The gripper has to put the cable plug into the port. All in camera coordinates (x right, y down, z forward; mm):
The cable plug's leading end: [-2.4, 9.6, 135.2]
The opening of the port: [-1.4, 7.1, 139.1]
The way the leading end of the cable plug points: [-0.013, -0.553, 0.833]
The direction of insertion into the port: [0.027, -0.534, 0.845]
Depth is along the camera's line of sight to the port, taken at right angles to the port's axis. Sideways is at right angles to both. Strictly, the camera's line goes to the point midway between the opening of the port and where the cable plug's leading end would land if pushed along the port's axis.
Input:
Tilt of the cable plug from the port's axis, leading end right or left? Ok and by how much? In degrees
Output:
2° left

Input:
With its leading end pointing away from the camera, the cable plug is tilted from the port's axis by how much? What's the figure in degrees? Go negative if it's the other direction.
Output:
-1

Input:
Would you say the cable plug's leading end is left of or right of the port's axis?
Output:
left
